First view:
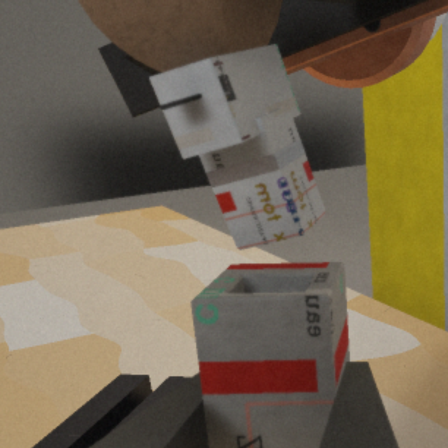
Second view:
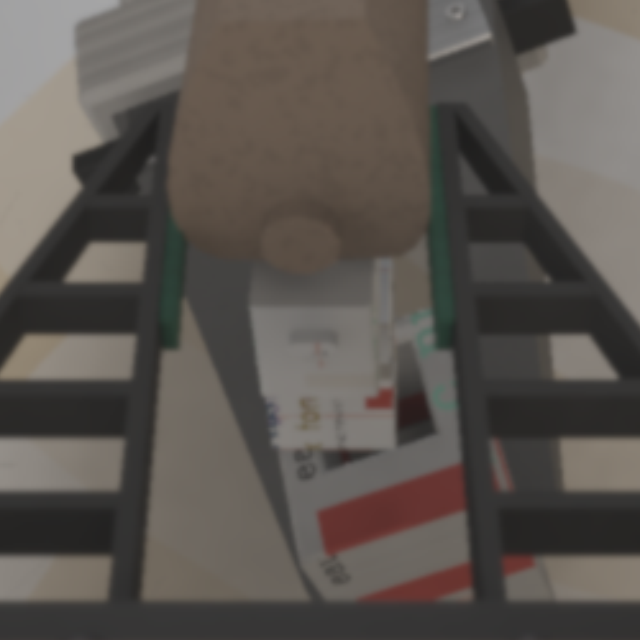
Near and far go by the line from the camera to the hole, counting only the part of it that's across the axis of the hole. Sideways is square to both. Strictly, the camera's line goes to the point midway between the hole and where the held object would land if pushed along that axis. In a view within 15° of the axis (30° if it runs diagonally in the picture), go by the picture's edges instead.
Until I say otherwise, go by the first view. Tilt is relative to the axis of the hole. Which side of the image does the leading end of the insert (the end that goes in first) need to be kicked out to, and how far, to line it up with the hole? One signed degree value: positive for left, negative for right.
16°

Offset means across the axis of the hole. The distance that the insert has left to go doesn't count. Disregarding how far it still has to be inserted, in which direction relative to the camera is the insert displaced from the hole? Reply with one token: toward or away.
away

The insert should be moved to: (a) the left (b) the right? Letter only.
a

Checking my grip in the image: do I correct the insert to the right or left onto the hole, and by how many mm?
Left, 3.5 mm
